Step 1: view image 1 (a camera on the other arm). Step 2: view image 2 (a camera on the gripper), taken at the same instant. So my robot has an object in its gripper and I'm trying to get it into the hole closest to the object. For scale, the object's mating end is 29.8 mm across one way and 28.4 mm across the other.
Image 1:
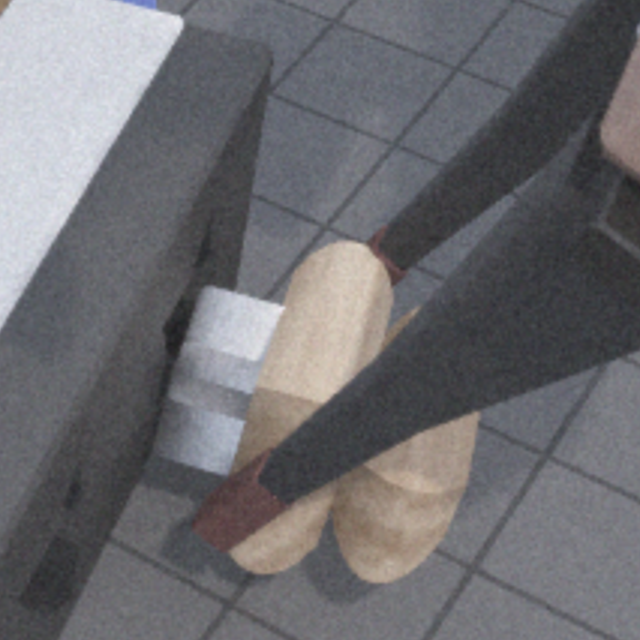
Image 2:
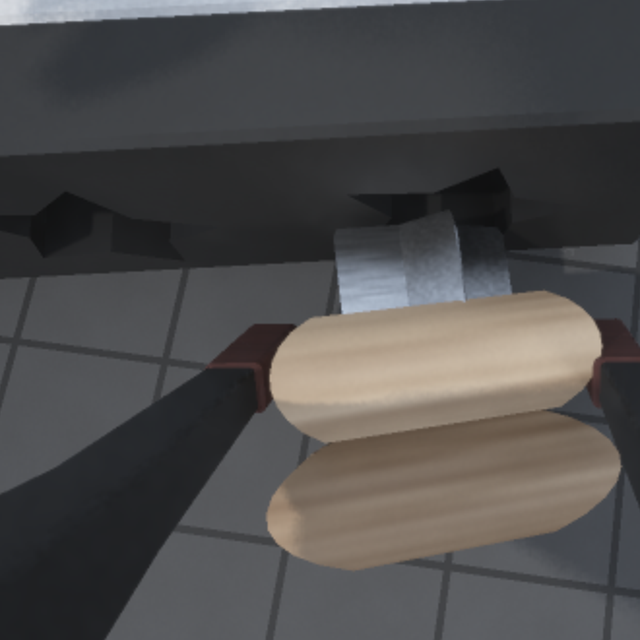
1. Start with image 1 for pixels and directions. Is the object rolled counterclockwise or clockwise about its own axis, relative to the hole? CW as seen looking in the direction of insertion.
clockwise
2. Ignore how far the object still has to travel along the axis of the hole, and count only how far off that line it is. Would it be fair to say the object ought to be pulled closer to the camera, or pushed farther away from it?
pushed
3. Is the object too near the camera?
Yes
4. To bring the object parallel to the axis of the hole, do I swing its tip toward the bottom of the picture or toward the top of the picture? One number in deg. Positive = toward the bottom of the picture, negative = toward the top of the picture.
-1
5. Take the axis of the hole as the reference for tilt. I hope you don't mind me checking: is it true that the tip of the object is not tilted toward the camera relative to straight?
No
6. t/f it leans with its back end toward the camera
false
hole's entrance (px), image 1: (189, 312)
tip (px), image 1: (178, 368)
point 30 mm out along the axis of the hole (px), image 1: (358, 364)
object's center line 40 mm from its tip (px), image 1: (407, 435)
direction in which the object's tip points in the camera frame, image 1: [-0.94, -0.30, 0.17]
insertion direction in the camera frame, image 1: [-0.90, -0.33, 0.27]
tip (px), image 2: (410, 235)
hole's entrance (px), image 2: (459, 214)
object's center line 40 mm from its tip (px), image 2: (443, 478)
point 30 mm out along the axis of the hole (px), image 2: (468, 402)
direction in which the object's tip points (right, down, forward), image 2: [-0.14, -0.98, 0.14]
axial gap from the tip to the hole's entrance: 2 mm
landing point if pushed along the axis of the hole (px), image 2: (410, 226)
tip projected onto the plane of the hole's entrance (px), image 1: (169, 366)
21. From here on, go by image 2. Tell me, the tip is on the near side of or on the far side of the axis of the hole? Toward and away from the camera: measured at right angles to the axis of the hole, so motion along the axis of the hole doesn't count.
far side
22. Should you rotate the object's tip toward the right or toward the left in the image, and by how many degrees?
Toward the right, 5°
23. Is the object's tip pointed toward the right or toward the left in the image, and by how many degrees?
Toward the left, 5°
